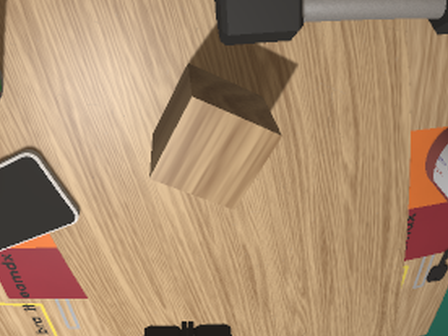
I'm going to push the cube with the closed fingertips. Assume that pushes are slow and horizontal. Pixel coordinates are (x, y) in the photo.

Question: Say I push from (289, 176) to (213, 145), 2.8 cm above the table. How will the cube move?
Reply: It slides, and turns clockwise by about 10° (seen from above).
